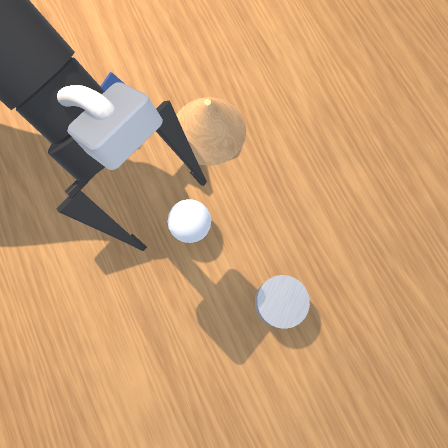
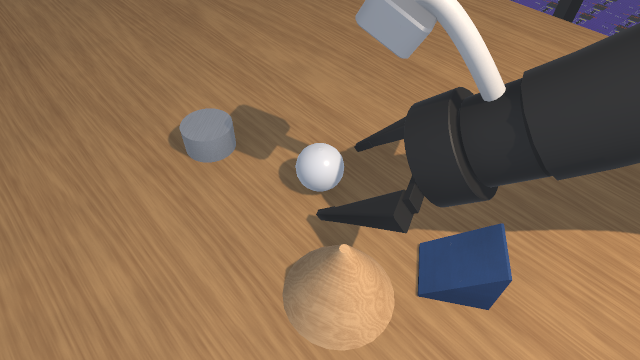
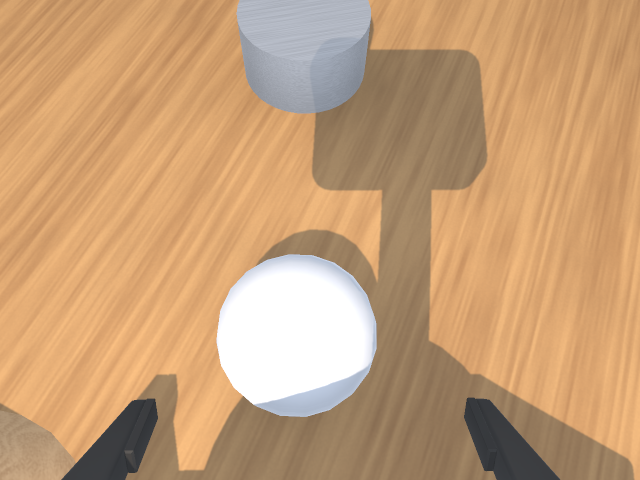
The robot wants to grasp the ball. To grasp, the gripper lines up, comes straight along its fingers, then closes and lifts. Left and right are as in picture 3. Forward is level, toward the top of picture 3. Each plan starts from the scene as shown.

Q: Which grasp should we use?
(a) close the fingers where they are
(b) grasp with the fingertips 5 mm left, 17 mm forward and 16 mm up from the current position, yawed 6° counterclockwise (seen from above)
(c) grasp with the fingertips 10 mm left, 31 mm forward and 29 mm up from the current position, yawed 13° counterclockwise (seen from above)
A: (b)
